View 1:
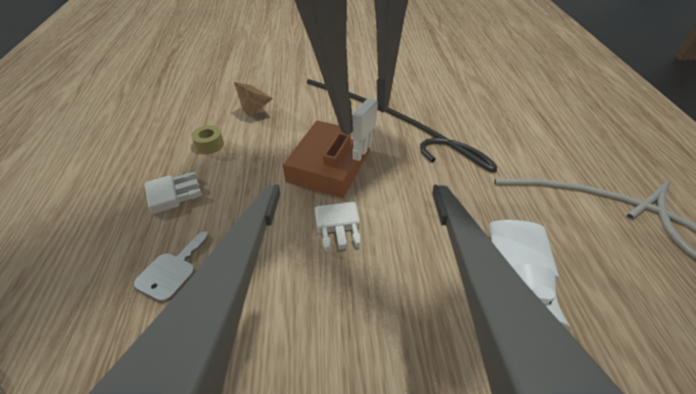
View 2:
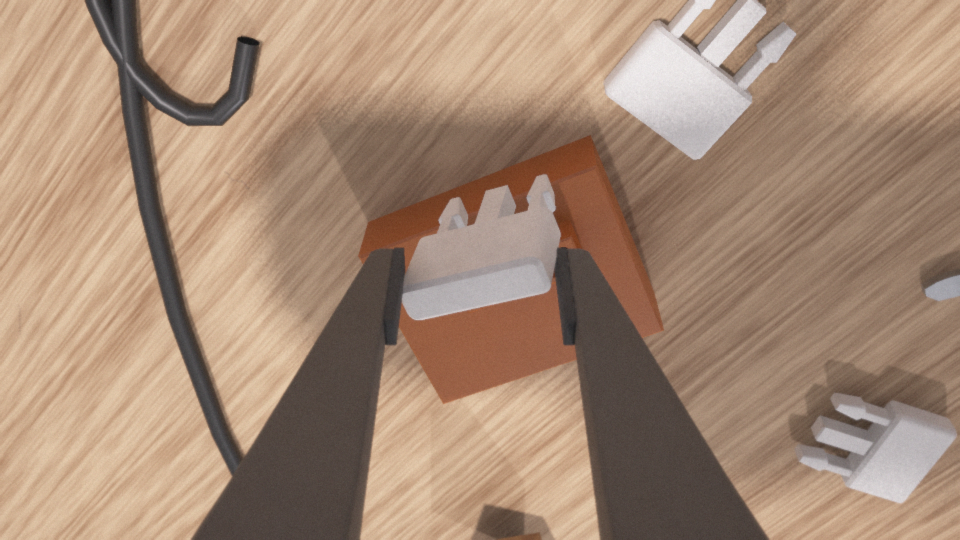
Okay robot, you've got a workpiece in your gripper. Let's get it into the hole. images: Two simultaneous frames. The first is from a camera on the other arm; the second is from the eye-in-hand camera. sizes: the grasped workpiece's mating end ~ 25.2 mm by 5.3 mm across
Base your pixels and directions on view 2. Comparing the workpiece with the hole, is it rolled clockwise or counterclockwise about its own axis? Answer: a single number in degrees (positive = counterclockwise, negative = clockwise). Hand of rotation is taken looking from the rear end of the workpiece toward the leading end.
-2
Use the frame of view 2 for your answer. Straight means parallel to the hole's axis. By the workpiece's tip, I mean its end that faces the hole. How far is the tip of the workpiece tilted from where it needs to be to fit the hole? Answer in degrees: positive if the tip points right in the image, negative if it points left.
+8°
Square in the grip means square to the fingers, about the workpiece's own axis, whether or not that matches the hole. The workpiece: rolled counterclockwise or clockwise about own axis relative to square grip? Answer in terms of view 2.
counterclockwise
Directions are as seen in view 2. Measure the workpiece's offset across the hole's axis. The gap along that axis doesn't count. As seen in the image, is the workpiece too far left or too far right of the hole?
Too far left
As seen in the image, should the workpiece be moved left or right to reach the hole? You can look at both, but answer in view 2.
Right
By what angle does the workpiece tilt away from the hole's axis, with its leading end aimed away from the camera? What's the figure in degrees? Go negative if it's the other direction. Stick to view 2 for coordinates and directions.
-4
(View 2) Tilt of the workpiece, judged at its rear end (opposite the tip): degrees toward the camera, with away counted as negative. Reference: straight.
-4°
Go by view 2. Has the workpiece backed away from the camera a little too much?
No
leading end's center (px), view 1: (362,152)
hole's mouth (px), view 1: (337,145)
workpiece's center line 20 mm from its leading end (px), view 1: (364,127)
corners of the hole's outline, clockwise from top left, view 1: (339,133), (347,135), (334,156), (325,154)
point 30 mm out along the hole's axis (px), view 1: (336,110)
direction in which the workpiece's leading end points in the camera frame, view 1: [-0.06, 0.80, 0.59]
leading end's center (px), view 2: (501,197)
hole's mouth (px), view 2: (518,276)
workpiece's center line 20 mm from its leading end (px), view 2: (485,247)
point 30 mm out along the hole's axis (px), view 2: (519,352)
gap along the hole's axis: 0.29 cm
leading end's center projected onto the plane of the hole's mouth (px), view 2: (501,191)
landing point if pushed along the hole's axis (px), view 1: (362,155)
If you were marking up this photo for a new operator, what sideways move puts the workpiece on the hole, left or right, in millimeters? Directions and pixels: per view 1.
Left, 18.4 mm
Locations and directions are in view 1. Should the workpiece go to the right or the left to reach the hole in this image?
The left
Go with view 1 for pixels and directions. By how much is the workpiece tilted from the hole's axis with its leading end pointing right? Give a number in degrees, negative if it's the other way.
-3
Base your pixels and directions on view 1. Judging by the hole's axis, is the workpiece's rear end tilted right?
yes
